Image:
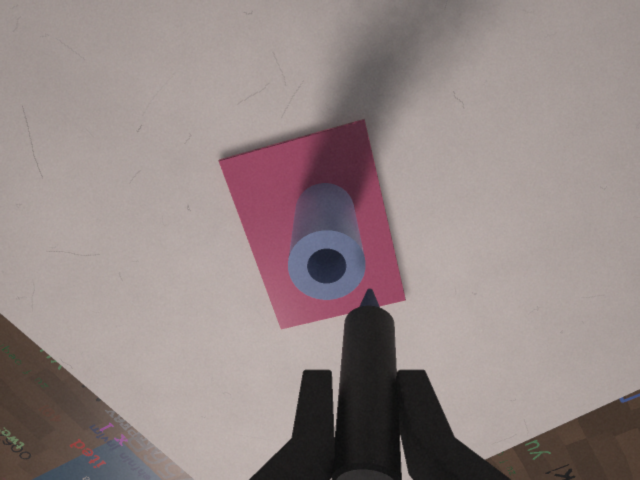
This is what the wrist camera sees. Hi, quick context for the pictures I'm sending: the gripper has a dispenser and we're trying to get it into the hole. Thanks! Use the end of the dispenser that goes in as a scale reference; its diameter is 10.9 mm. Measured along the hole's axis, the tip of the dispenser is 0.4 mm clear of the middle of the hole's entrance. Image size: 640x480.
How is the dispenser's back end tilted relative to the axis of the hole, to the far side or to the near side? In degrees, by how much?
far side, 8°
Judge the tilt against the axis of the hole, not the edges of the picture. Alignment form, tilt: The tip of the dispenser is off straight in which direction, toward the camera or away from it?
The tip is off straight by 8° toward the camera.
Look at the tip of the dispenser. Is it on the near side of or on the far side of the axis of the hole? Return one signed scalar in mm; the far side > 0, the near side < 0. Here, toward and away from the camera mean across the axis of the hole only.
11.8
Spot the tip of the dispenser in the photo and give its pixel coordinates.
[369, 290]
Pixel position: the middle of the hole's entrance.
[326, 266]
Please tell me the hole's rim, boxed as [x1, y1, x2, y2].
[307, 248, 346, 283]
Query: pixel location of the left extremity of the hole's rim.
[307, 268]
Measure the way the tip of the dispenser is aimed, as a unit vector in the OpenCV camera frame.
[0.10, -0.55, 0.83]
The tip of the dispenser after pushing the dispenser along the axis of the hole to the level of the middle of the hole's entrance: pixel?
[369, 290]
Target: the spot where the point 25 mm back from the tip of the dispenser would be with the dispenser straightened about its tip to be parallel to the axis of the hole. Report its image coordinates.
[378, 330]
